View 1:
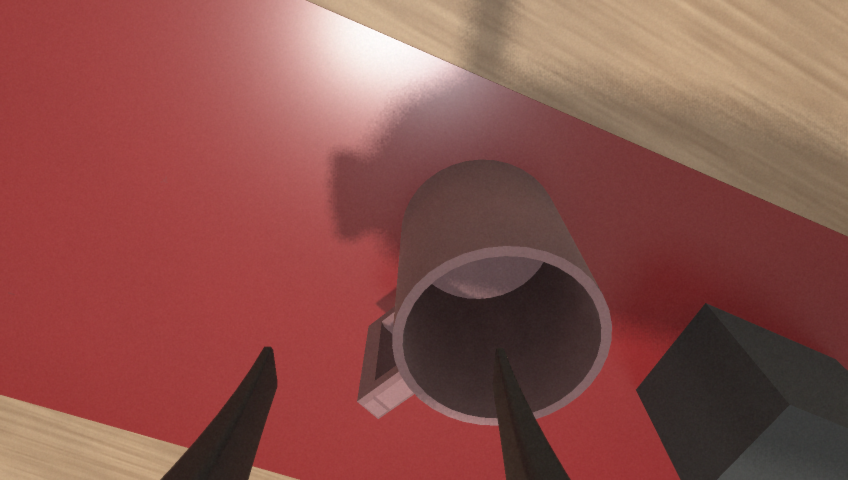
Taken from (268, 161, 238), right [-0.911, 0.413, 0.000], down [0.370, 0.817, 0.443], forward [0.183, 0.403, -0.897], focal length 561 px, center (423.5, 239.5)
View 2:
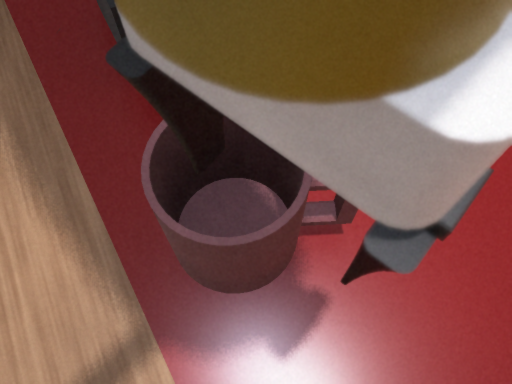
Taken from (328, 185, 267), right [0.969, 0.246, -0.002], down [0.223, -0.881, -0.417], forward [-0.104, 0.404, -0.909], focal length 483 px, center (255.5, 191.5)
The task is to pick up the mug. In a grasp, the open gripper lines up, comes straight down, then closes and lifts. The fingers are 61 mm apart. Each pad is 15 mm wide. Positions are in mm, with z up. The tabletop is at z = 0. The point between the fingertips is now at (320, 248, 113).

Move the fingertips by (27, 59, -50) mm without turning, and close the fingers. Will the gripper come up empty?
Yes
